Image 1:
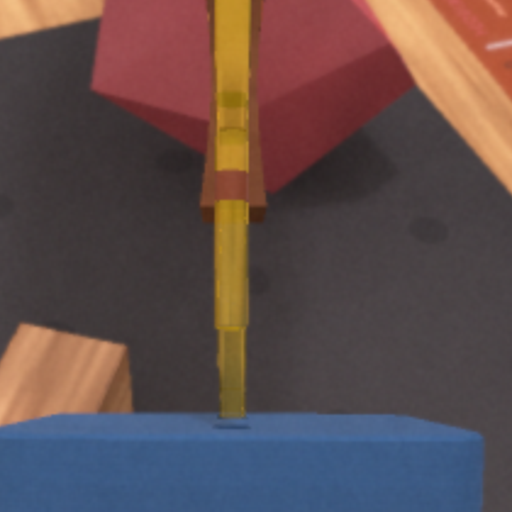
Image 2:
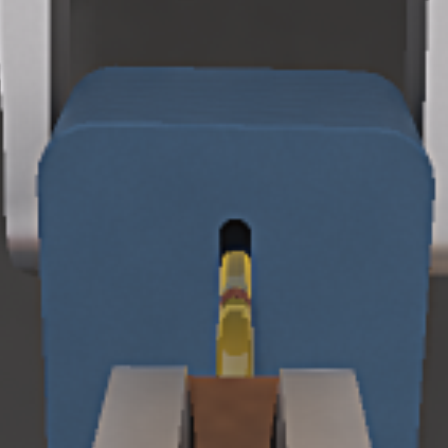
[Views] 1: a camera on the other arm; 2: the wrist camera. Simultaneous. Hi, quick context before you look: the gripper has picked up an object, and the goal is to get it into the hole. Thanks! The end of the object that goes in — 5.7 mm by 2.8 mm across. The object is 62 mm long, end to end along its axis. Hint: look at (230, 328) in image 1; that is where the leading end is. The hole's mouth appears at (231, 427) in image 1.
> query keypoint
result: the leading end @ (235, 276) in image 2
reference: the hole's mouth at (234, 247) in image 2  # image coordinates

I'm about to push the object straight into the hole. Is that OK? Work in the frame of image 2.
Yes. It's lined up and straight, so slide it straight in.
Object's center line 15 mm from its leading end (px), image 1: (231, 147)
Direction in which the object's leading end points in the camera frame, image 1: [-0.01, 0.99, 0.12]
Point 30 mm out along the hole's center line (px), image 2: (232, 368)
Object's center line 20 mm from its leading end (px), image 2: (234, 360)
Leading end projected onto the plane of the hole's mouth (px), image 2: (236, 247)
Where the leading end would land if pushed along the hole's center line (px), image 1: (230, 427)

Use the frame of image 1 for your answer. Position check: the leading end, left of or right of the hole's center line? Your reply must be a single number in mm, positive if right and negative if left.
-0.1
